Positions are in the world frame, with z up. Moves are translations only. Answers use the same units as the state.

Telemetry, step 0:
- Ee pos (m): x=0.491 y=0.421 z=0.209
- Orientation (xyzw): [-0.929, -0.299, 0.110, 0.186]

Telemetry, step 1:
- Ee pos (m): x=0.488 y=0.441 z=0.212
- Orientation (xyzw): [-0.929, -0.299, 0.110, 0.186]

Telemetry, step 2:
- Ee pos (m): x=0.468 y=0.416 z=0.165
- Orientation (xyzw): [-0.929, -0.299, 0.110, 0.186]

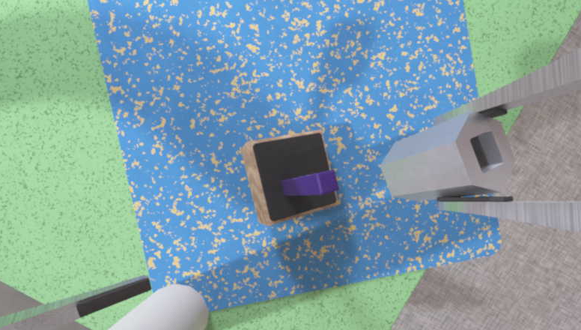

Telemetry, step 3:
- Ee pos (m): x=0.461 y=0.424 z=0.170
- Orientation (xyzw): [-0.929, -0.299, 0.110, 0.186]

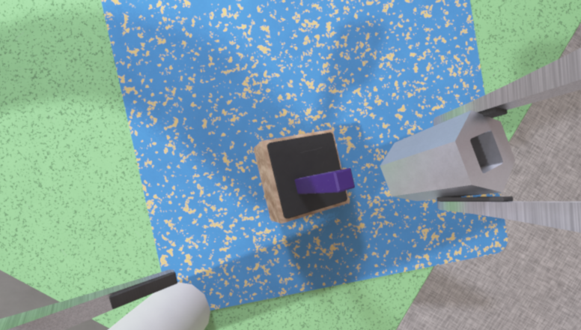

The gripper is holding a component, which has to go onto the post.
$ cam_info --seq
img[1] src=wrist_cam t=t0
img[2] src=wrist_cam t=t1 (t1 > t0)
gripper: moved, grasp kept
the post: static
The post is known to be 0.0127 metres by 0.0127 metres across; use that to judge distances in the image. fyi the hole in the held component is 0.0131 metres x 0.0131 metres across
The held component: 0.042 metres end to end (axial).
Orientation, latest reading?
[-0.929, -0.299, 0.110, 0.186]

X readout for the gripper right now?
0.461
